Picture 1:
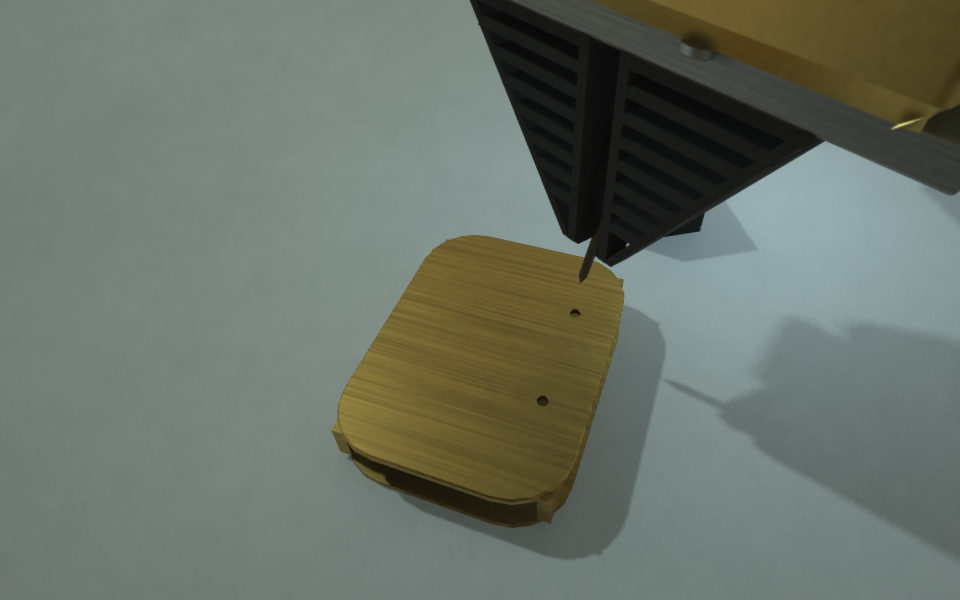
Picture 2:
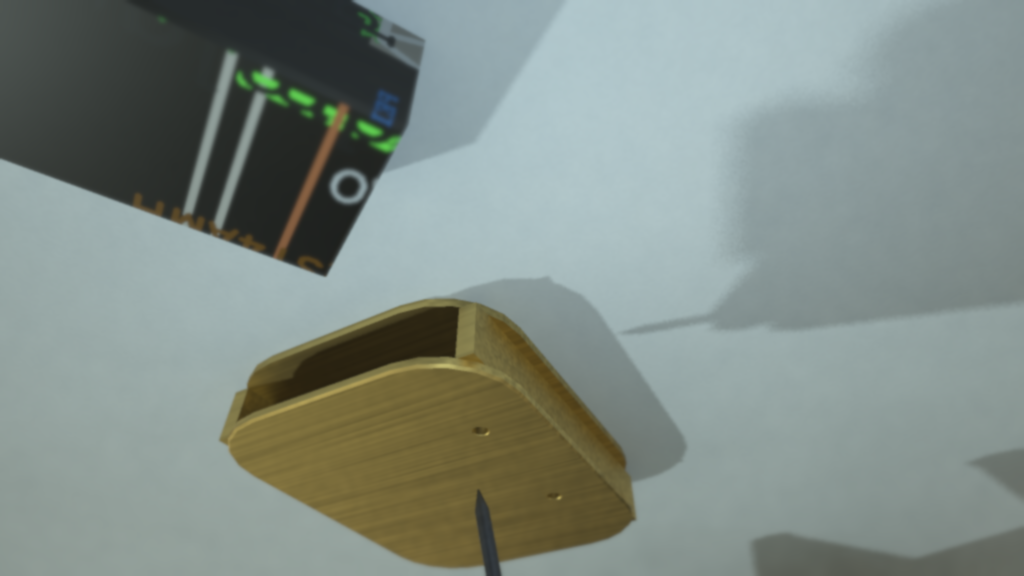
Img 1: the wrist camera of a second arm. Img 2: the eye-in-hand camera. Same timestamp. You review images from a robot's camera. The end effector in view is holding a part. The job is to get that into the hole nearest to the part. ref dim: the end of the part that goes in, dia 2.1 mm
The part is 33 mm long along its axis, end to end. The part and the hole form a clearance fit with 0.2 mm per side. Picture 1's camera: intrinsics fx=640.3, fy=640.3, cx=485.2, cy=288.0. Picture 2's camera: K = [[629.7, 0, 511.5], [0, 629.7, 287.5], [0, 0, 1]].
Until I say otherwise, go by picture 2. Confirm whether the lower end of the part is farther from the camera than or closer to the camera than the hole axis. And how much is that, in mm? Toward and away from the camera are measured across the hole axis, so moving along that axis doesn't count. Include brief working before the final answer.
Picture 2: tip at (478, 489), hole at (480, 431)
Picture 1: tip at (580, 282), hole at (575, 312)
Let g be the gap along the axis, d the offset away from picture 2's camera, and s the offset to the right in picture 2
s ≈ 0.0 mm
In picture 2 it looks 8.3 mm out along the axis: 0.86 g + 0.51 d = 8.3
In picture 1 it looks 7.1 mm out along the axis: 0.65 g - 0.55 d - 0.52 s = 7.1
Solving: g = 10.2 mm, d = -0.9 mm
Answer: closer, 0.9 mm
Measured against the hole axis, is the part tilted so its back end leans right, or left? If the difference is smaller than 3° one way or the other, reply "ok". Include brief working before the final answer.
Tip at (478, 489)
10 mm back along its center line: (490, 558)
If it were straight, that would be at (475, 560)
The difference has a component of 15.1 px right
At about 7.43 px/mm, that's 15.1 / 7.43 = 2.0 mm
Its back end leans asin(2.0 / 10) = 12° that way, so its tip points left
Answer: right
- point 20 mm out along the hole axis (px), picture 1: (580, 253)
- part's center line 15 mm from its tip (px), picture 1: (595, 242)
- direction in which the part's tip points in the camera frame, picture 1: [-0.08, 0.56, 0.83]
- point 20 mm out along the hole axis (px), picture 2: (475, 561)
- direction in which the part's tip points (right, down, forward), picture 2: [-0.20, -0.71, 0.67]
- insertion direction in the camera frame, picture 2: [0.00, -0.73, 0.68]
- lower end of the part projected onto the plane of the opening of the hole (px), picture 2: (480, 428)
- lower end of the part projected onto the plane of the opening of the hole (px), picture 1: (577, 311)
